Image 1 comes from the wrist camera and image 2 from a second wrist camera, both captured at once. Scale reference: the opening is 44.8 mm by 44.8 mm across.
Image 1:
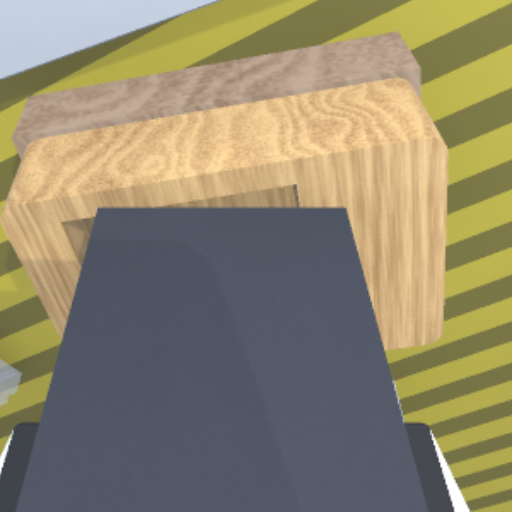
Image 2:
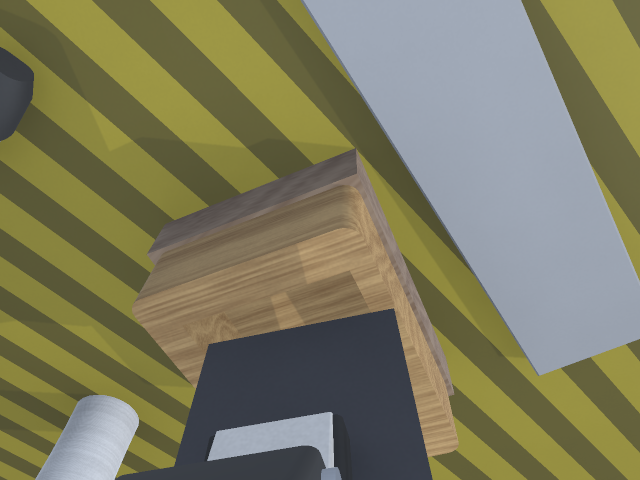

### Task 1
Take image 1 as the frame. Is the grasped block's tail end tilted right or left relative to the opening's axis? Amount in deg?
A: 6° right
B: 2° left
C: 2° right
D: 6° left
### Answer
B

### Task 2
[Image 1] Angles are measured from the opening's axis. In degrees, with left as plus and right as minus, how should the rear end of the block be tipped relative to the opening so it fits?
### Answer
-2°

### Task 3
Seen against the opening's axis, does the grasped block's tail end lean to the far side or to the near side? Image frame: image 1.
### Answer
near side

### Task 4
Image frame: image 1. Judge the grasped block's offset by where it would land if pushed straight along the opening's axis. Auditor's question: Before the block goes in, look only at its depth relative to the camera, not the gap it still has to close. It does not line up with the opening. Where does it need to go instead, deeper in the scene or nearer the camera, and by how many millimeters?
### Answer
Deeper in the scene, 4.5 mm

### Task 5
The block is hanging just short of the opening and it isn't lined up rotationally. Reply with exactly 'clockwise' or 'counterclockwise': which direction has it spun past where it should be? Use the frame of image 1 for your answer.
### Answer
clockwise

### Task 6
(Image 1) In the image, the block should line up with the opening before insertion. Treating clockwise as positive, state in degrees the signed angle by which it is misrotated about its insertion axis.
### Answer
+10°
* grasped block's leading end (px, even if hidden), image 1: [221, 292]
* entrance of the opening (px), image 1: [200, 282]
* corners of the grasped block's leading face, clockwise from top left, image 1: [102, 207], [340, 207], [321, 364], [122, 364]
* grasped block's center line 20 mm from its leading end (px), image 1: [221, 385]
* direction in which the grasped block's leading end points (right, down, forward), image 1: [0.00, -0.50, 0.87]
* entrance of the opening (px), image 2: [302, 361]
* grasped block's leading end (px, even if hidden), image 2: [321, 390]
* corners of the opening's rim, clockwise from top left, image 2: [182, 325], [349, 270], [413, 395], [265, 432]
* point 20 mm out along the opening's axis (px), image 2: [295, 429]
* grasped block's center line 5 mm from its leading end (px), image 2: [321, 406]
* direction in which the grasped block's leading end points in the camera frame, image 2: [0.00, -0.50, 0.87]
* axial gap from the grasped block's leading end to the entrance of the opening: 6.5 mm
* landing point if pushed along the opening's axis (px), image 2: [322, 370]
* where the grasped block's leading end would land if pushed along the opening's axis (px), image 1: [220, 267]

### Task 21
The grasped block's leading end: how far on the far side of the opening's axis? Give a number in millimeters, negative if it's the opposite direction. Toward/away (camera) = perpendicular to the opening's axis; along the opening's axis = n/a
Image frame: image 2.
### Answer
2.6

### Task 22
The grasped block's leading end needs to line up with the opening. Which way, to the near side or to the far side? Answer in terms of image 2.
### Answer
near side
